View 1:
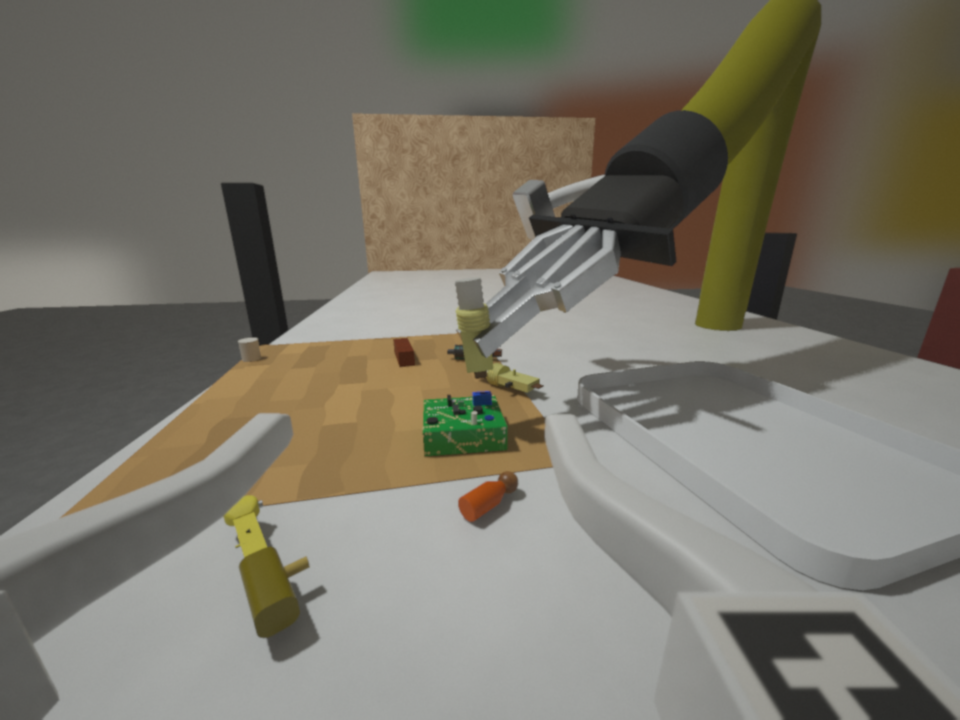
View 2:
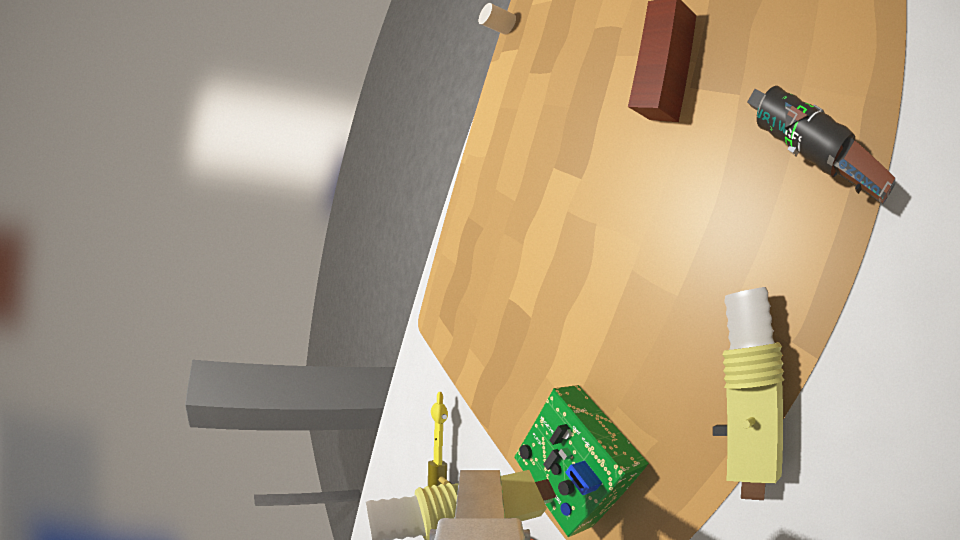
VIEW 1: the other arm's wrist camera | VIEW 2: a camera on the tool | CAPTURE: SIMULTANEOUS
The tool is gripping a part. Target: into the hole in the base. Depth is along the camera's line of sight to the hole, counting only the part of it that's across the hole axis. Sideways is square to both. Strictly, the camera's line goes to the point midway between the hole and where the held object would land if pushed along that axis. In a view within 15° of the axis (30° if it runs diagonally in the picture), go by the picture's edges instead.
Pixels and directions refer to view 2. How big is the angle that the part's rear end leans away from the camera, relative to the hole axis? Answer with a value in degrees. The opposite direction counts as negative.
+12.2
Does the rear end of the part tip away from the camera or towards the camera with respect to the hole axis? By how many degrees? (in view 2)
Away, 12.2°
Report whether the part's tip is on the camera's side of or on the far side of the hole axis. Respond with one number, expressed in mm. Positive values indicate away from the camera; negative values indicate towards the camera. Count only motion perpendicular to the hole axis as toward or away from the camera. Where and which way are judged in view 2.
+2
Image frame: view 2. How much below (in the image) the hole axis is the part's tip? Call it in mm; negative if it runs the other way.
0
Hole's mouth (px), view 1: (482, 392)
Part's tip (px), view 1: (481, 377)
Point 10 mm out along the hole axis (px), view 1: (481, 379)
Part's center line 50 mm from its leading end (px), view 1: (472, 311)
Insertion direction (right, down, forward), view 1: [0.01, 0.95, 0.33]
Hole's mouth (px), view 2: (576, 480)
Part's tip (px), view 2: (552, 488)
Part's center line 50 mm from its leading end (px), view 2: (428, 514)
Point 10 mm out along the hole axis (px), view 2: (558, 486)
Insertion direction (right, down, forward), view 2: [0.85, 0.09, 0.52]
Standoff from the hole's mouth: 12 mm
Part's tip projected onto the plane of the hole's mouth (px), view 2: (573, 481)
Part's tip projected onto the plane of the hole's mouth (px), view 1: (481, 393)
